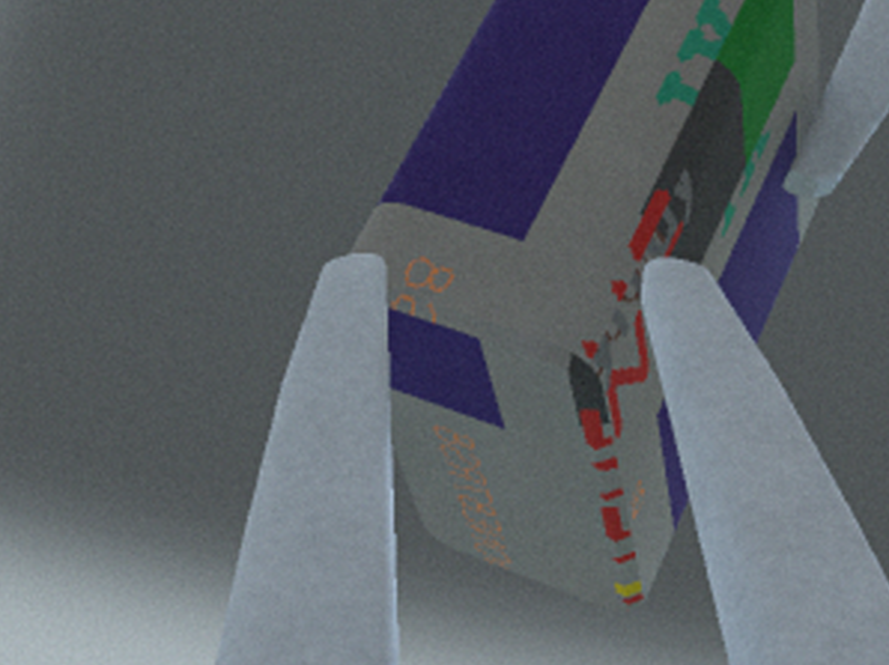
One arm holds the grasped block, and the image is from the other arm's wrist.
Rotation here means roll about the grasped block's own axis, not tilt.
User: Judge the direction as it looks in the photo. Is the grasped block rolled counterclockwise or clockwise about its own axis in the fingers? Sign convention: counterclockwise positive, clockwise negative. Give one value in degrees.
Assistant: 14
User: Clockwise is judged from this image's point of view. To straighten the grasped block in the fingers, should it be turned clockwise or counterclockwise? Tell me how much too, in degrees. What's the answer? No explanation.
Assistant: 14° clockwise
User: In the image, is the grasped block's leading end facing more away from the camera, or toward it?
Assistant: Toward
